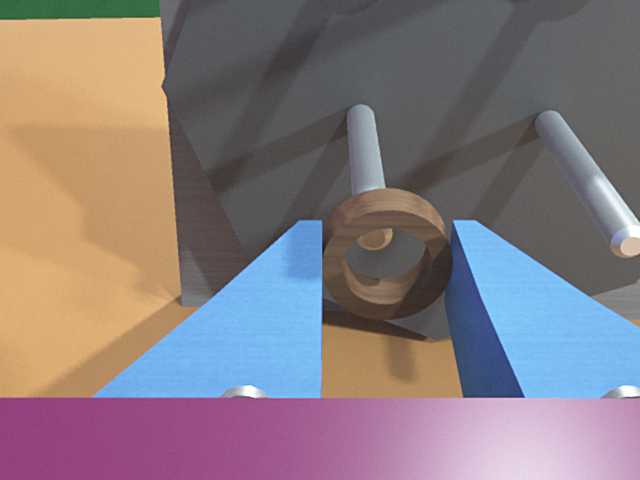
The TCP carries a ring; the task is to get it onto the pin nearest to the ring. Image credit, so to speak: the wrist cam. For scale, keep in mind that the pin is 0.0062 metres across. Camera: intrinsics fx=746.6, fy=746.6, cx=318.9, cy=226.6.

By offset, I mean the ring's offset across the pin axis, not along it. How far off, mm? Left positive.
-1.5 mm
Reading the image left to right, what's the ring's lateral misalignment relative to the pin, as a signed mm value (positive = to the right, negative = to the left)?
+1.5 mm
